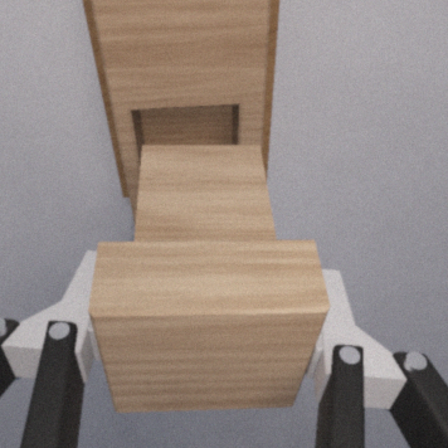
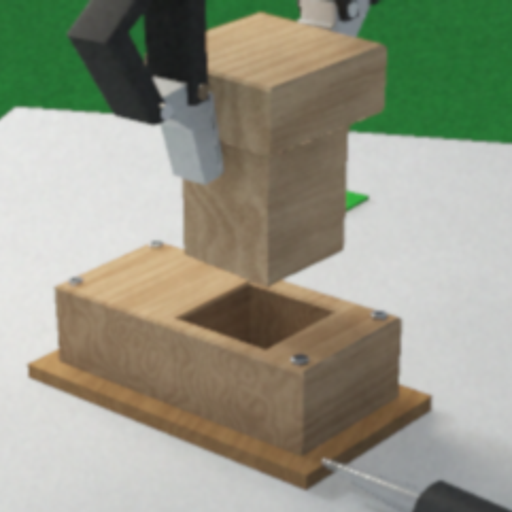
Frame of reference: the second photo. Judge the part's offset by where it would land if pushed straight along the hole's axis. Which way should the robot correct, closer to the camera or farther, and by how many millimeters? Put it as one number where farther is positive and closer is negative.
-2.9 mm

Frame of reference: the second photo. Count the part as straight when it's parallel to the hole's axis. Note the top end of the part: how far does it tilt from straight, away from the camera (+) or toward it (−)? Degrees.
-2°

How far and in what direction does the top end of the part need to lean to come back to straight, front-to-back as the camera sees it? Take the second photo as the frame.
2° away from the camera

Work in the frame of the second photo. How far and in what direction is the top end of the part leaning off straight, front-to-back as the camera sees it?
2° toward the camera

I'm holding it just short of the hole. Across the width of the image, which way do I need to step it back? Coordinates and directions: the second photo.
To the left.

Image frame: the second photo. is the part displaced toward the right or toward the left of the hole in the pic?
toward the right

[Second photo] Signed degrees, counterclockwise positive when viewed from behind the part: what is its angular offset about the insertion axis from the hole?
-3

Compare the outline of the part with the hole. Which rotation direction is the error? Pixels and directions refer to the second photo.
Clockwise

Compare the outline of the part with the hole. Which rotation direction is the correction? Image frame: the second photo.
Counterclockwise
